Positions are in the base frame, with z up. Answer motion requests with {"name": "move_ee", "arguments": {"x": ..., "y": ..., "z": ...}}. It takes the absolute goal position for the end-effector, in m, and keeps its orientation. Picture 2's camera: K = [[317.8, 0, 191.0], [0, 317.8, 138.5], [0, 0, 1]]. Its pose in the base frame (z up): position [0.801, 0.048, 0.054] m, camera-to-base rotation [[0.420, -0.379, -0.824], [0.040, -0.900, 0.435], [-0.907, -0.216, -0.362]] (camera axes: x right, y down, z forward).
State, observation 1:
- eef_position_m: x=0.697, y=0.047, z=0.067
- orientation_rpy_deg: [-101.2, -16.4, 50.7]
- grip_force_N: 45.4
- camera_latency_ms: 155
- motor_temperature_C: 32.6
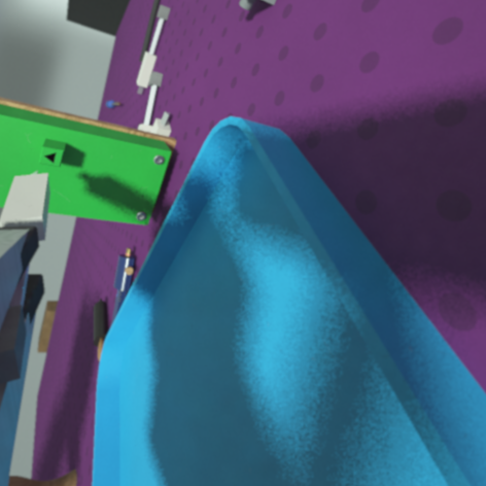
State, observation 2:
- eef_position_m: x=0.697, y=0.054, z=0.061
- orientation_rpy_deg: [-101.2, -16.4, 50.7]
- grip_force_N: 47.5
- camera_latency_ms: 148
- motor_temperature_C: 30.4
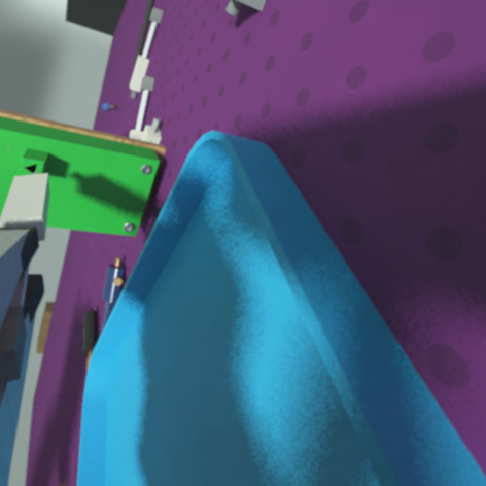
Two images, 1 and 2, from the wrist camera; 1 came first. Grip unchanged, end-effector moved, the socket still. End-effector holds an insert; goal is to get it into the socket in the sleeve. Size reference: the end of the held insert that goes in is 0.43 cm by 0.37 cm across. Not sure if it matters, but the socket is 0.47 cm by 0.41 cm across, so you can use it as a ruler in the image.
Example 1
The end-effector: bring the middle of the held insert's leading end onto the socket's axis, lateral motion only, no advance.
{"name": "move_ee", "arguments": {"x": 0.697, "y": 0.054, "z": 0.063}}

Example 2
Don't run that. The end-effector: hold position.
{"name": "move_ee", "arguments": {"x": 0.697, "y": 0.054, "z": 0.061}}
